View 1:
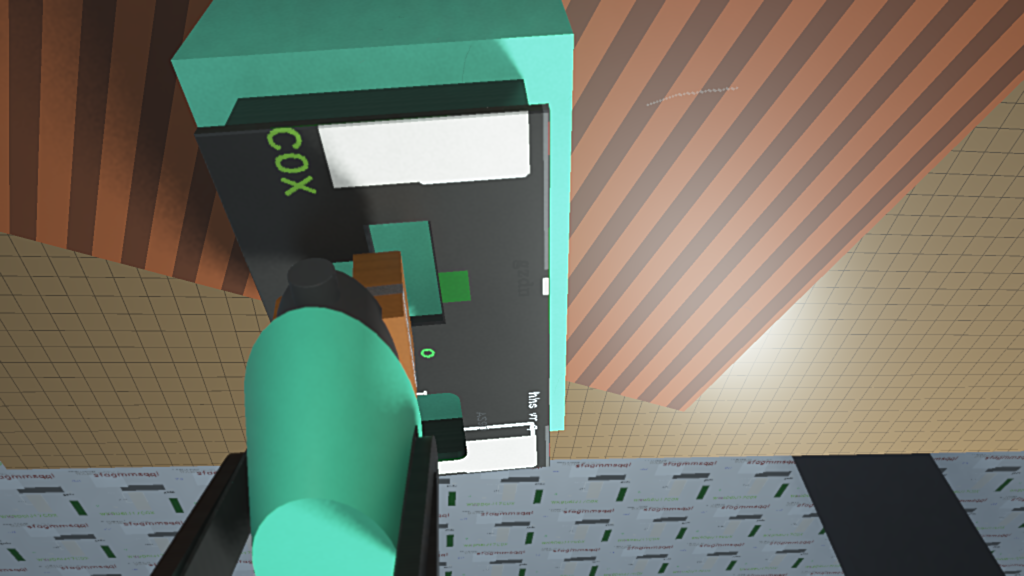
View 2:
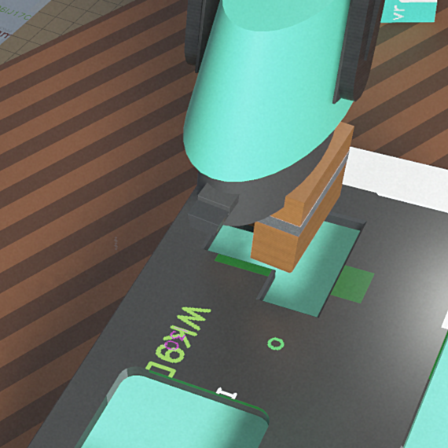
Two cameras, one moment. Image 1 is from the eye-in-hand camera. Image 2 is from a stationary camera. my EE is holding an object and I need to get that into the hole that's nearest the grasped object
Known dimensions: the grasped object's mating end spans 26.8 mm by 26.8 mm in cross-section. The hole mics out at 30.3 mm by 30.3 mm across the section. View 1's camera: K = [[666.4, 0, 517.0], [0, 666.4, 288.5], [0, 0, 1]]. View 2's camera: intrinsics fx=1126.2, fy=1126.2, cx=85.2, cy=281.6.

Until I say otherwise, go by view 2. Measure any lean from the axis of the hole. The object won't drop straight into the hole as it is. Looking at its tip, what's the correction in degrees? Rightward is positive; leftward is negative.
+5°

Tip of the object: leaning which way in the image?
Left

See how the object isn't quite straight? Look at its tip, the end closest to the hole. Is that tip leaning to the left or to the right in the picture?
Left

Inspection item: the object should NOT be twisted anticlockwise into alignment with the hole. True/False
False

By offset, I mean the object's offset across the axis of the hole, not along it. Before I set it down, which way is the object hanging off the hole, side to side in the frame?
Left

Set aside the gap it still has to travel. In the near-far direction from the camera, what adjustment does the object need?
Move it nearer the camera.

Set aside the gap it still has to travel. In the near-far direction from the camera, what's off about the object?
It's too far from the camera.
